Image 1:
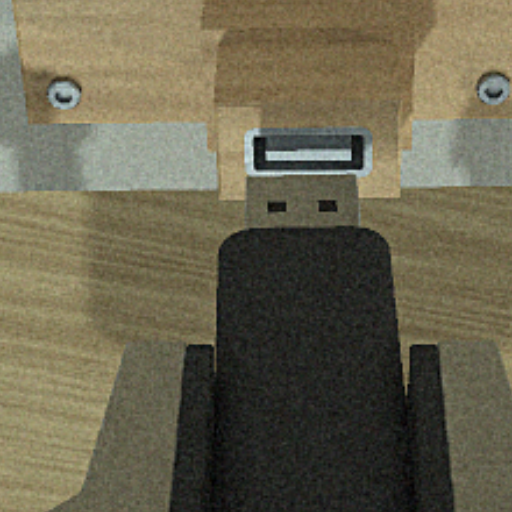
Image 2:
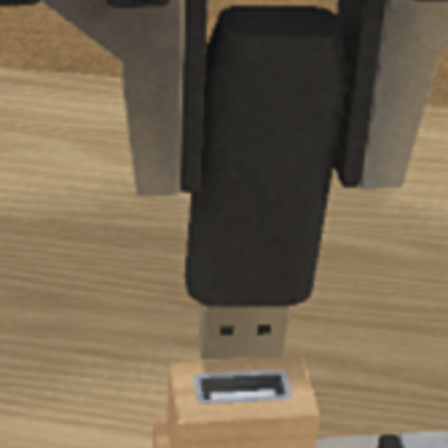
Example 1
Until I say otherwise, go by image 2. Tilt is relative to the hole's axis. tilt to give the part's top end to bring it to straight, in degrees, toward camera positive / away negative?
-2.2°
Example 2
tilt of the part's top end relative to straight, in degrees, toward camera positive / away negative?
+2.2°
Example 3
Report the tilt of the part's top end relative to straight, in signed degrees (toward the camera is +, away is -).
+2.2°
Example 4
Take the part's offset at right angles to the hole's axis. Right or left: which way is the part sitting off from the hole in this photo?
left
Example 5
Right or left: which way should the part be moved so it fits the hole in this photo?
right
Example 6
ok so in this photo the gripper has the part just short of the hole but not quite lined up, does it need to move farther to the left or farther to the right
farther to the right
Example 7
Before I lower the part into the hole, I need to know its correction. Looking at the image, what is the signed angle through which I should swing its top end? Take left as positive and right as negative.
2.2°
